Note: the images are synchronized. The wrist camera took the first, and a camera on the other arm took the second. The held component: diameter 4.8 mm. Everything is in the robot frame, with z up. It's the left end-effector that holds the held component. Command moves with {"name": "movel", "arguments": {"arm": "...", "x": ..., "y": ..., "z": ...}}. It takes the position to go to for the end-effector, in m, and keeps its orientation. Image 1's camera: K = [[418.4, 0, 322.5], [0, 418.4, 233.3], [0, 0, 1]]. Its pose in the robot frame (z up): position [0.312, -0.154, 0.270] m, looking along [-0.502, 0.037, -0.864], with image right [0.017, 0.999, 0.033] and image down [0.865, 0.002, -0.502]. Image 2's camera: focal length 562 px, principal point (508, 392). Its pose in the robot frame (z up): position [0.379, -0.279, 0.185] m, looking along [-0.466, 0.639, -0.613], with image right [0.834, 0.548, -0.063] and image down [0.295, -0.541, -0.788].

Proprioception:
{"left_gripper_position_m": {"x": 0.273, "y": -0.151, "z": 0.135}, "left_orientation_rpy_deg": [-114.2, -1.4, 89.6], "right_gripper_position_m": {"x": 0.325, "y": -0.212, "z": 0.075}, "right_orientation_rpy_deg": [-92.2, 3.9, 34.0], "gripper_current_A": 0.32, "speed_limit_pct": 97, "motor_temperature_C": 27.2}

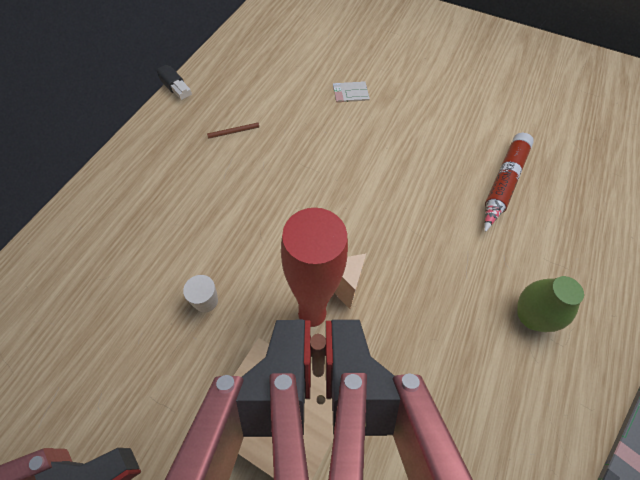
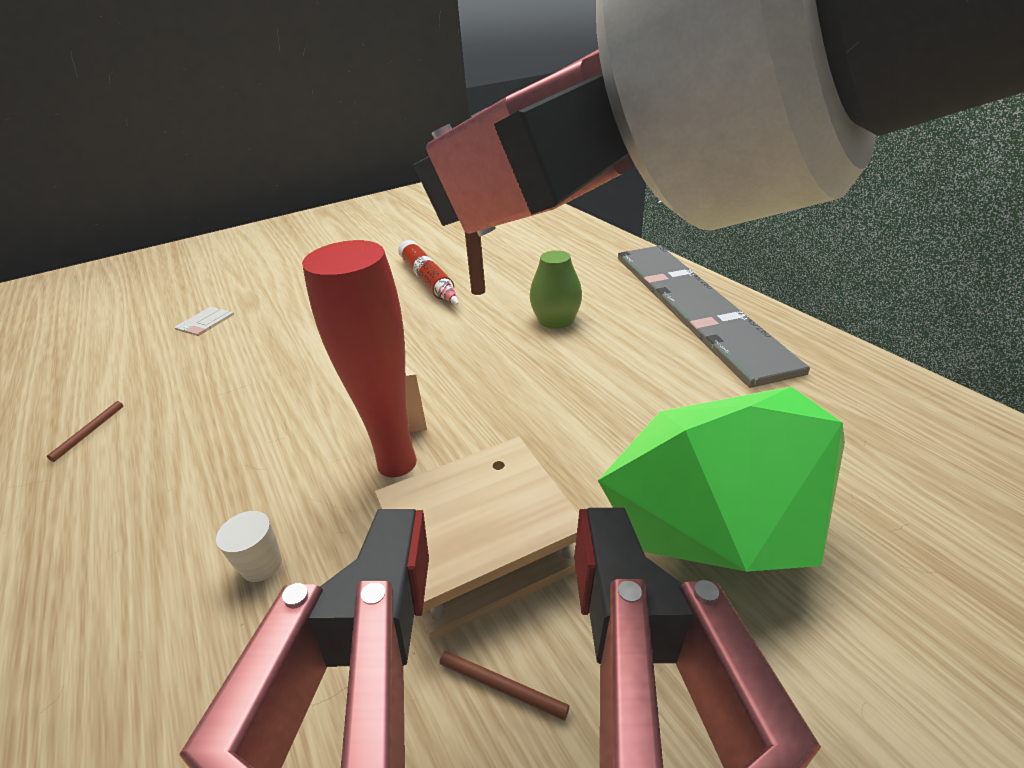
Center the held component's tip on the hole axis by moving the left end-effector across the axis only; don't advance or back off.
{"name": "movel", "arguments": {"arm": "left", "x": 0.271, "y": -0.148, "z": 0.135}}
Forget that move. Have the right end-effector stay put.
{"name": "movel", "arguments": {"arm": "right", "x": 0.325, "y": -0.212, "z": 0.075}}
